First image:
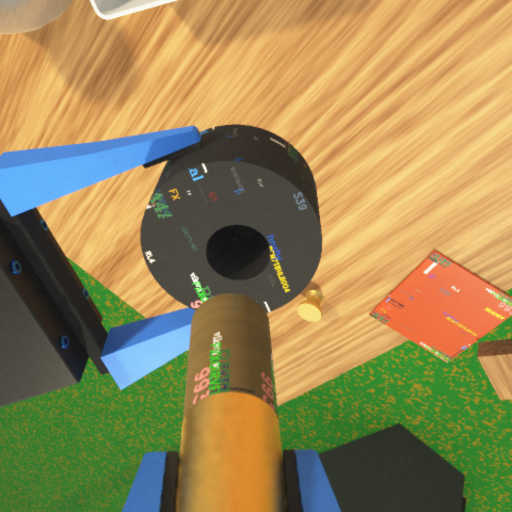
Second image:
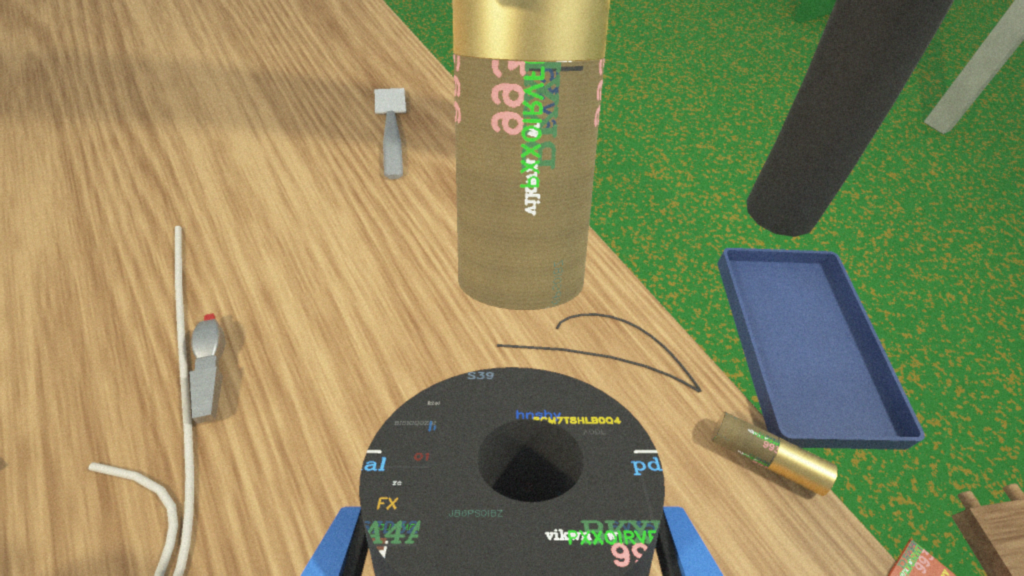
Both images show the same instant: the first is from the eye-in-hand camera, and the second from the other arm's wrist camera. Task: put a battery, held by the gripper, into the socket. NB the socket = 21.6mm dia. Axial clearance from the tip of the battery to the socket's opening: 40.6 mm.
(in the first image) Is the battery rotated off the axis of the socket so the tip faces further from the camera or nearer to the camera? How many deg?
further, 1 degree
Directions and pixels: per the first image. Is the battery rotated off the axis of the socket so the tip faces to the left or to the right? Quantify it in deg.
left, 5 degrees
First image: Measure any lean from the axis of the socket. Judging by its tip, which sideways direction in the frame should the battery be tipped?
Right
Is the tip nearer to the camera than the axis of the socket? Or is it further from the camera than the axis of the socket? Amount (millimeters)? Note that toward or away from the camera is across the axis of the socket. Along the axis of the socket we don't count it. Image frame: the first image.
nearer, 2.7 mm
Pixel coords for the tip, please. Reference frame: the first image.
[230, 324]
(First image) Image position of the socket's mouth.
[238, 253]
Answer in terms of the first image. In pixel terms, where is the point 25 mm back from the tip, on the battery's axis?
[230, 392]
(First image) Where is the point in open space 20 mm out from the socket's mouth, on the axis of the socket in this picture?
[233, 288]
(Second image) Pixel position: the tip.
[520, 281]
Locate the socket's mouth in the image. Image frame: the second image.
[530, 457]
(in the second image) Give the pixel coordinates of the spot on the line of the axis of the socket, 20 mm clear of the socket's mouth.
[532, 381]
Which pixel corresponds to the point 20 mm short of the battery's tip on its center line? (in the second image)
[525, 163]
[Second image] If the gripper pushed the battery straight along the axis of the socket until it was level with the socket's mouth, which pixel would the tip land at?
[519, 451]
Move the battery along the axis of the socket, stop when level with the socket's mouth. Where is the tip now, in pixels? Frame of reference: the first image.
[239, 246]
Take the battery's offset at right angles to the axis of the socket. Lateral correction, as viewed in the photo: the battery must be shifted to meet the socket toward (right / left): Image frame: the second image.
Right
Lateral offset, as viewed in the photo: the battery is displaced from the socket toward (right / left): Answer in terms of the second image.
Left
